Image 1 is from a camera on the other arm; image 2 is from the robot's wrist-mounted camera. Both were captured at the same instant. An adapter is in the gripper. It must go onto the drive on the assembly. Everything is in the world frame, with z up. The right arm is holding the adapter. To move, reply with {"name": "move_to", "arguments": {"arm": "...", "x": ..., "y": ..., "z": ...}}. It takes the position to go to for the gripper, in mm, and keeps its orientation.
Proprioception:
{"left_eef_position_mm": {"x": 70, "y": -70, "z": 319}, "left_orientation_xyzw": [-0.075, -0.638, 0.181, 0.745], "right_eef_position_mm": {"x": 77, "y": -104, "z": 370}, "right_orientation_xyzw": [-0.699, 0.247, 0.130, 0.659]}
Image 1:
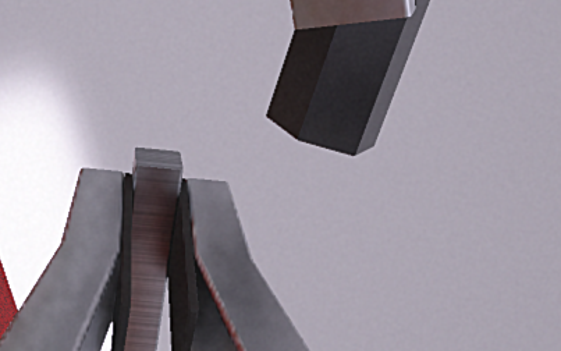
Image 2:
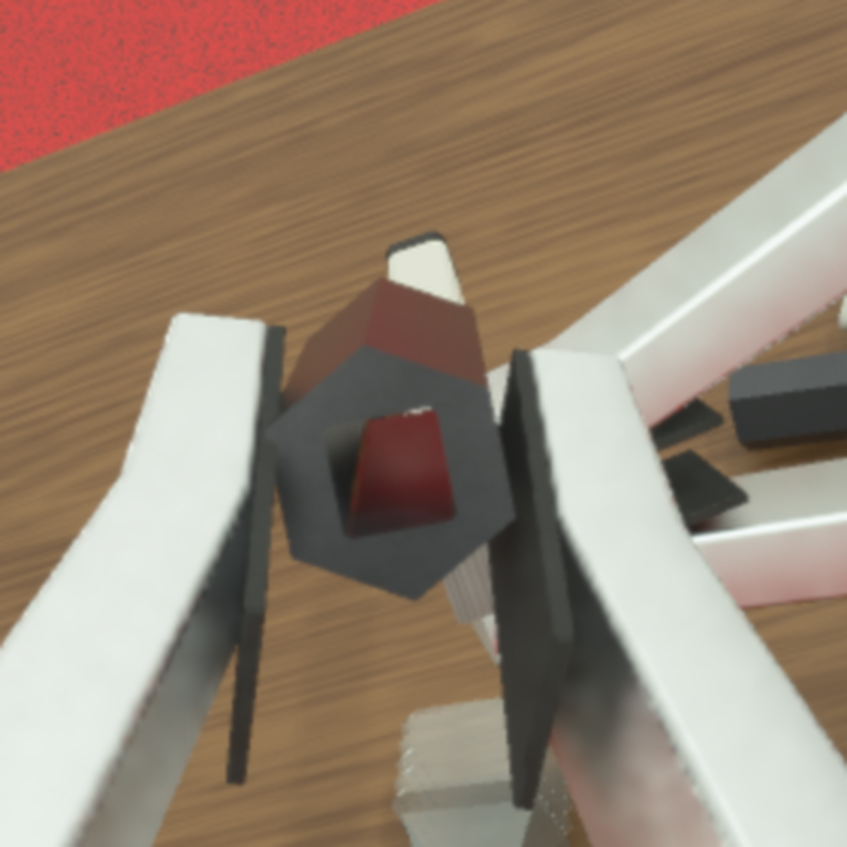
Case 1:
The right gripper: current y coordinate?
-104 mm

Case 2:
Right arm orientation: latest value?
[-0.699, 0.247, 0.130, 0.659]

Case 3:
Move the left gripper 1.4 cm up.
{"name": "move_to", "arguments": {"arm": "left", "x": 70, "y": -70, "z": 333}}
